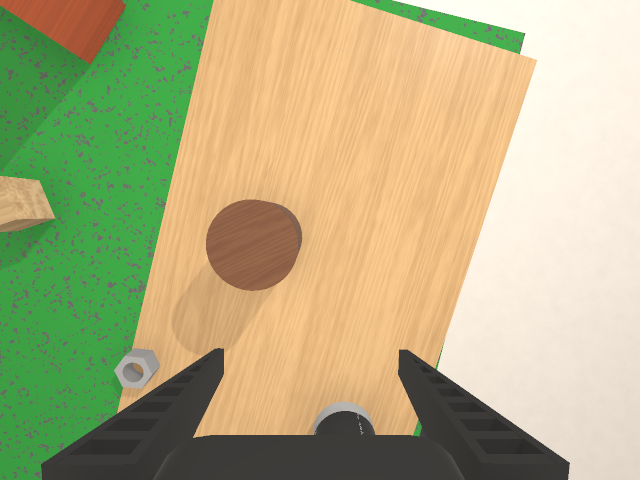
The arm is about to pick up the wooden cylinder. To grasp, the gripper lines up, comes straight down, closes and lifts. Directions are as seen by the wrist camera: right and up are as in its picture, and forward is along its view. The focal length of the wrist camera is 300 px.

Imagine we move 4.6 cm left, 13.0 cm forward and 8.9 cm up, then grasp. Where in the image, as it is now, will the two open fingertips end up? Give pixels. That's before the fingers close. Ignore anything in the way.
[218, 198] and [307, 200]

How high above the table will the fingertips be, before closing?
3.6 cm

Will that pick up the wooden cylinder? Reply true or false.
false
